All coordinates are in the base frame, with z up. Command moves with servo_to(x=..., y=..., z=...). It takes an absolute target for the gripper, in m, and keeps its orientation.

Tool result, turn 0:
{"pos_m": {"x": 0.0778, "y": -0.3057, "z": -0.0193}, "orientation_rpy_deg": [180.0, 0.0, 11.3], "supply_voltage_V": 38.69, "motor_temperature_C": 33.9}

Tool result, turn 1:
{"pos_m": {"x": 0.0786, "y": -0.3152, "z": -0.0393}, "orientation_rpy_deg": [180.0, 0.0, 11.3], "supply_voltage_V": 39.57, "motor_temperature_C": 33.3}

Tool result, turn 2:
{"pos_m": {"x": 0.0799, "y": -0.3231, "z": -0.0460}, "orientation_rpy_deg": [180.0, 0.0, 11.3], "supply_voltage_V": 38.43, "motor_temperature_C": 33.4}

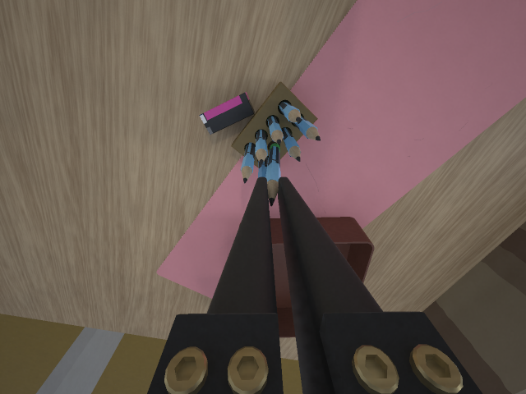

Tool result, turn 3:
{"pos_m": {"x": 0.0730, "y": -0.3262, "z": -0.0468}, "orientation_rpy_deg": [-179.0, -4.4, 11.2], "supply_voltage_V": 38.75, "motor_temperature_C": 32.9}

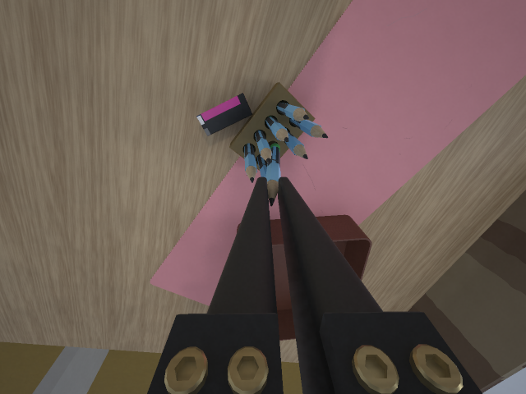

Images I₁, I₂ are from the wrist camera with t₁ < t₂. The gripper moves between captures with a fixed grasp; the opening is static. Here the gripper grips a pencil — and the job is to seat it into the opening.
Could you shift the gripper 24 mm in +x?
servo_to(x=0.0970, y=-0.3262, z=-0.0468)

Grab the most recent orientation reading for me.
[-179.0, -4.4, 11.2]
